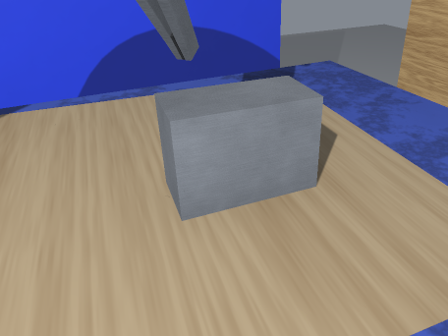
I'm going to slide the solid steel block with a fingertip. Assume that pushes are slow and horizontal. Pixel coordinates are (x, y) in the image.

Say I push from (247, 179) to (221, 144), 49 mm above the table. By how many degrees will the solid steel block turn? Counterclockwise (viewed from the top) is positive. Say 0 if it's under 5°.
-18
